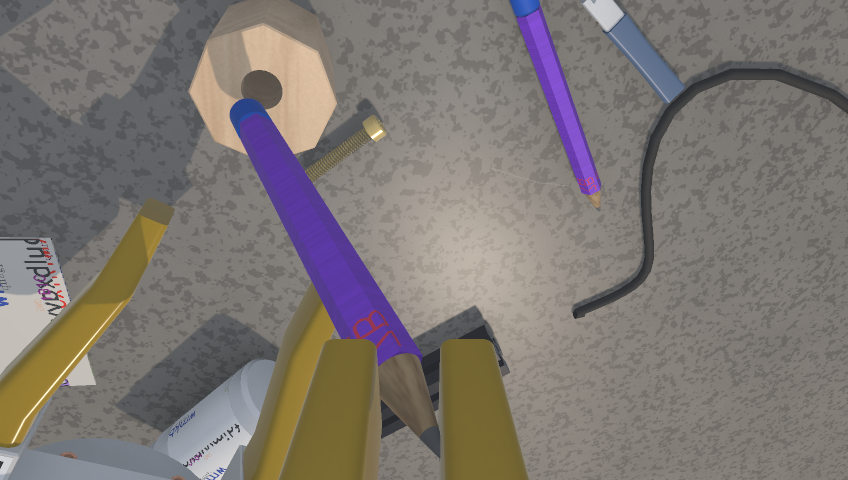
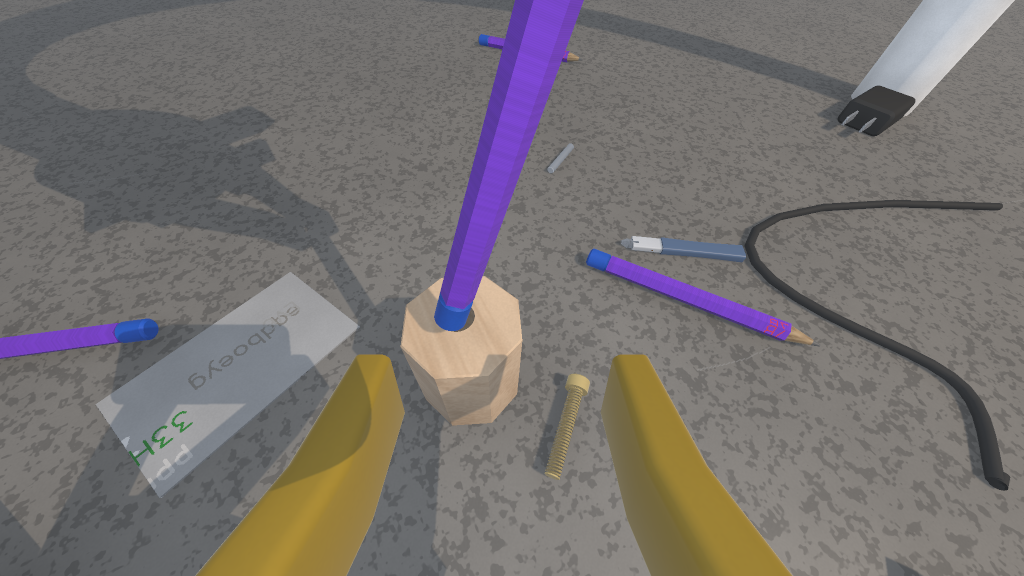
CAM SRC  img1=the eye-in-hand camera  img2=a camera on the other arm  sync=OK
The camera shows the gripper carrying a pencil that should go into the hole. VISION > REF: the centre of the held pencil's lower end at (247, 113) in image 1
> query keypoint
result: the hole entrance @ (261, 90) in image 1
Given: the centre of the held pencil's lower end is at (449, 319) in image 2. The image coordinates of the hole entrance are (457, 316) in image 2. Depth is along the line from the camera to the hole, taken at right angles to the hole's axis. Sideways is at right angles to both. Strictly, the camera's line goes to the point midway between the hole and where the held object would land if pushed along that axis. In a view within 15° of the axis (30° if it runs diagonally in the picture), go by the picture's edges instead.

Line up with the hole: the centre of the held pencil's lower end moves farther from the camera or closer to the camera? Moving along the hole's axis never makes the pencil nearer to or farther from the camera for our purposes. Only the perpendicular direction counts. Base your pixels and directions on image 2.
Farther
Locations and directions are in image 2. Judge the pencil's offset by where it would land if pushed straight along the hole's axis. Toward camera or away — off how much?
5 mm toward the camera.
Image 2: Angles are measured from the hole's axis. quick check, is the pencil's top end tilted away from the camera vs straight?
yes
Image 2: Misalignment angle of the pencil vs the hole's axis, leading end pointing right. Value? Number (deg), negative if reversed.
-18
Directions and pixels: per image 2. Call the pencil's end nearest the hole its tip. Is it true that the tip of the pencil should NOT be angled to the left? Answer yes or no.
yes
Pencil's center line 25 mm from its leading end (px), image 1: (270, 154)
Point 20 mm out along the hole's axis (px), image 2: (450, 278)
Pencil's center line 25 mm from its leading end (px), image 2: (468, 260)
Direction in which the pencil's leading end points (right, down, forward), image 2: [-0.31, 0.66, 0.69]
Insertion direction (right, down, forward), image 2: [-0.02, 0.60, 0.80]
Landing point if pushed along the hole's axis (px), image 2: (452, 331)
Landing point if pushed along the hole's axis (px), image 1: (249, 104)
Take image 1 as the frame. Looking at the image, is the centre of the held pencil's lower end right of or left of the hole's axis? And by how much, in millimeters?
2 mm left
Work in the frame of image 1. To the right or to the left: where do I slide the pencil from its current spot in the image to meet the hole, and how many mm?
To the right, 2 mm
